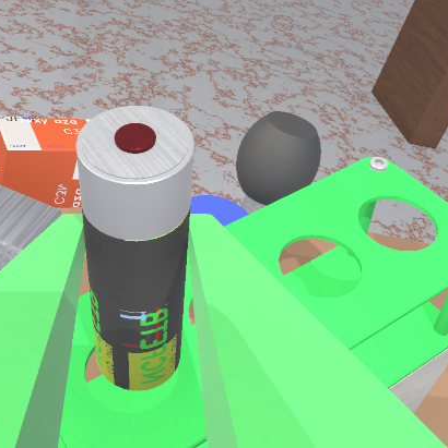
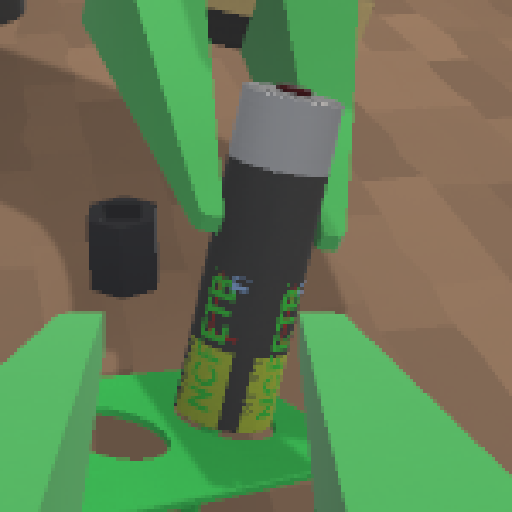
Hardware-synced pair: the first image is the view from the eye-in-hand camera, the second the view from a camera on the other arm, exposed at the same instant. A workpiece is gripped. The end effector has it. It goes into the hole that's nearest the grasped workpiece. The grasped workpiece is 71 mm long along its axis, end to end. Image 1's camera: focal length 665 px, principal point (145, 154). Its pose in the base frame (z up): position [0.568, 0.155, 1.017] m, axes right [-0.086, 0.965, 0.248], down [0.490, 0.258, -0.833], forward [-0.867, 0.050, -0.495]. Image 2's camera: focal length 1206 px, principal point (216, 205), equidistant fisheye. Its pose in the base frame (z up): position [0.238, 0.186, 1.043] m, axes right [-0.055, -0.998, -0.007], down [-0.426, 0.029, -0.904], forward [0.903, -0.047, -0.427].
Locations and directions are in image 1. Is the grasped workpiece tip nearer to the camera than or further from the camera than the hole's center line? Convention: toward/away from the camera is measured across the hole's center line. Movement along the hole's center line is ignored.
Further
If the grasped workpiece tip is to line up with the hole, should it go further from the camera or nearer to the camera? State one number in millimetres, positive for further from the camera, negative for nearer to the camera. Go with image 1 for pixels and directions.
-3
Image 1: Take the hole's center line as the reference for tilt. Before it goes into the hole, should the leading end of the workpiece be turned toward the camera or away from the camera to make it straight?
toward
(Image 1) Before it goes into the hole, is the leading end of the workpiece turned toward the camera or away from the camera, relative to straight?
away
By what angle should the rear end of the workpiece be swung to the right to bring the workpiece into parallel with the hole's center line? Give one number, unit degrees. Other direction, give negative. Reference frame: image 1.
-1
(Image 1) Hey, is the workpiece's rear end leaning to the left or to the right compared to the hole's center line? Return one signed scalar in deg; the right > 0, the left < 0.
1
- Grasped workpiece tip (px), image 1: (138, 352)
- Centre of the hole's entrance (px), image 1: (131, 368)
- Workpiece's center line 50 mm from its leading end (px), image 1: (136, 216)
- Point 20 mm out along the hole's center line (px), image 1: (128, 320)
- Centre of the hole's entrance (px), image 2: (224, 416)
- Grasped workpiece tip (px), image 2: (222, 414)
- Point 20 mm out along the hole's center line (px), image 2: (246, 332)
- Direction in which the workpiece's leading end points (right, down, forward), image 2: [-0.20, 0.96, 0.19]
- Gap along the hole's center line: 2 mm
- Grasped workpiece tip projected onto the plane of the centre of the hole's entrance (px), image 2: (220, 422)
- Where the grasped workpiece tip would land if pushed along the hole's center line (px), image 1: (138, 356)
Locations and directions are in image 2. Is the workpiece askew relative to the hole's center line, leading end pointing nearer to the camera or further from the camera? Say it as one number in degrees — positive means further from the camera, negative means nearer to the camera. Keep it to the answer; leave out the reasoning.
-2
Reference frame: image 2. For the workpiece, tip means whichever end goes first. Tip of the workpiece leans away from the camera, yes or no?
No
